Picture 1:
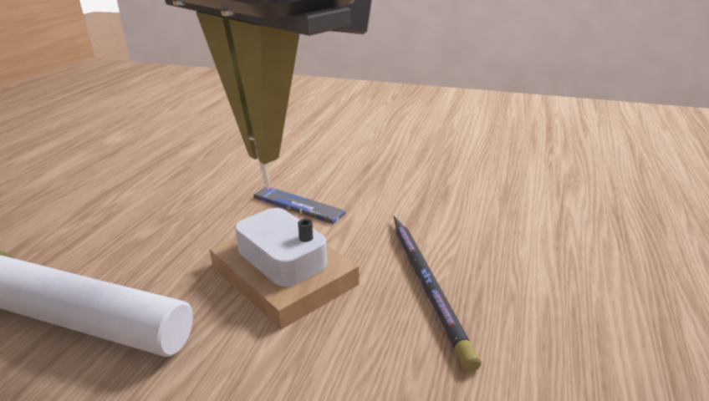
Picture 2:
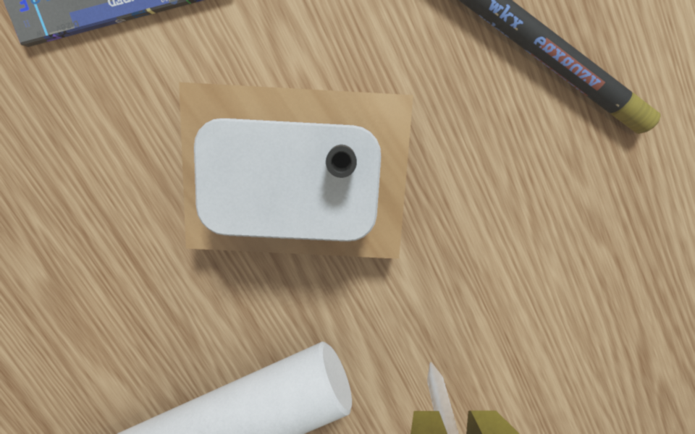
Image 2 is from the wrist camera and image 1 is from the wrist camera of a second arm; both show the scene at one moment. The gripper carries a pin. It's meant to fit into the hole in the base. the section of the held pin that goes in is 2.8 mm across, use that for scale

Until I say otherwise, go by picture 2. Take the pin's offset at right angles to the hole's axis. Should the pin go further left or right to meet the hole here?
left
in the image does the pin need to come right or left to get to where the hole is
left
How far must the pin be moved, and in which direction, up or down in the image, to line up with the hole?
32.7 mm up
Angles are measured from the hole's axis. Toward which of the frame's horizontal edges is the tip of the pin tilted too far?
Toward the top edge
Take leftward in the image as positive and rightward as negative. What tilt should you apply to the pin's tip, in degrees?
2.2°
